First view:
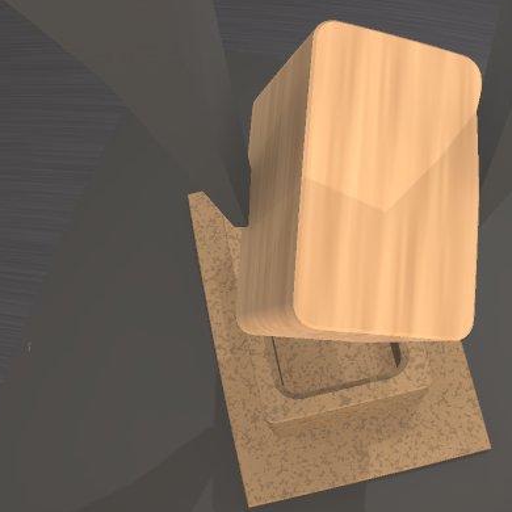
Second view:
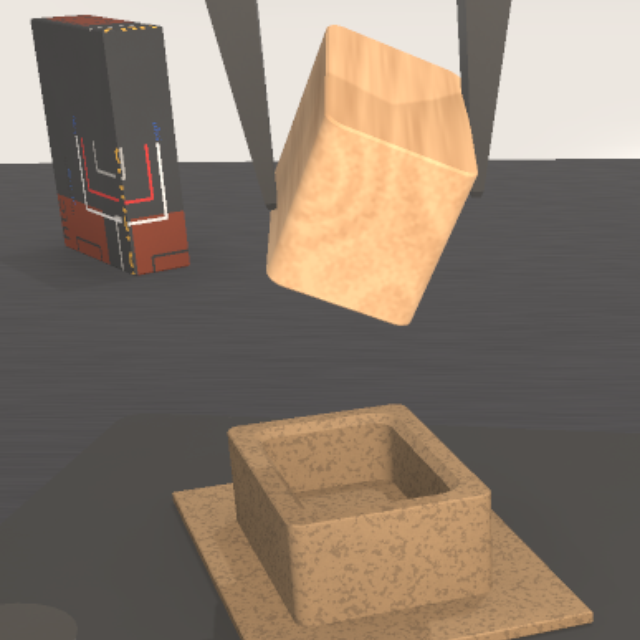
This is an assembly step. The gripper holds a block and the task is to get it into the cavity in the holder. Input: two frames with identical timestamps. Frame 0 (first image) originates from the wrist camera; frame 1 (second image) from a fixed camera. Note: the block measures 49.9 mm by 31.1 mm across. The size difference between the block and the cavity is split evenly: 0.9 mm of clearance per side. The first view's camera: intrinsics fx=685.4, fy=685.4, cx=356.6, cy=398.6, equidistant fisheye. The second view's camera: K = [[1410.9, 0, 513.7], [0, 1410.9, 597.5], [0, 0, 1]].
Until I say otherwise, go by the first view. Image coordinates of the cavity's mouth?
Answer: (323, 291)

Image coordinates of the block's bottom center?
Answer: (316, 216)

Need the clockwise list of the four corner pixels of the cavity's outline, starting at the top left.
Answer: (246, 222), (359, 198), (405, 367), (284, 395)

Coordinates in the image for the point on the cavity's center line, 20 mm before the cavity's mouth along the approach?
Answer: (320, 262)

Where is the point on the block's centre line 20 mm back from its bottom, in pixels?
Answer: (356, 196)

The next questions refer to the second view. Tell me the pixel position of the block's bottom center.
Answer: (339, 247)

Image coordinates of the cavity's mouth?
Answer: (352, 458)

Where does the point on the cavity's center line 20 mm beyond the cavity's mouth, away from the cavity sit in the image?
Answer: (346, 376)

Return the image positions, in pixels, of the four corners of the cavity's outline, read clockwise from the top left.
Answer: (257, 432), (385, 413), (456, 487), (312, 511)

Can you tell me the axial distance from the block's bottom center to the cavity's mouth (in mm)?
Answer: 49.7

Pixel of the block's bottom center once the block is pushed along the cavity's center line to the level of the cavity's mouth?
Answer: (353, 462)

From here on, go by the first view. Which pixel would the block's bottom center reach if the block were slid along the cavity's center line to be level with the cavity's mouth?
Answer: (323, 301)

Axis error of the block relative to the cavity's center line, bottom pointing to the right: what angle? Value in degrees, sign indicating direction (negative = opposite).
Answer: -21

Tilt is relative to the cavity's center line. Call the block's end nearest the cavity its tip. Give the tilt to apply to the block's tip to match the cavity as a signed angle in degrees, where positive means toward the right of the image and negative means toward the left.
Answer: +21°

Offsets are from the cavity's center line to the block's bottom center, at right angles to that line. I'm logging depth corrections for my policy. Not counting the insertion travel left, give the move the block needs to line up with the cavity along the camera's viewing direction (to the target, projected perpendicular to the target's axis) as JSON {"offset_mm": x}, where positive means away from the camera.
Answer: {"offset_mm": 2.8}

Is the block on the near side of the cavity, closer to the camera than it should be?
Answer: Yes

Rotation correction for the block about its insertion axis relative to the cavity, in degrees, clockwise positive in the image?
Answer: -14

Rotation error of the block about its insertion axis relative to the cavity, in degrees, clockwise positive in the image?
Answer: +14

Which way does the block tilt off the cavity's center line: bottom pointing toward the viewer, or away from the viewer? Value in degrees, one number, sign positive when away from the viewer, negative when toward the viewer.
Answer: +18

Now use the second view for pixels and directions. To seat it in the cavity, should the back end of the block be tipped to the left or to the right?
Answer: left

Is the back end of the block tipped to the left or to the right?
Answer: right
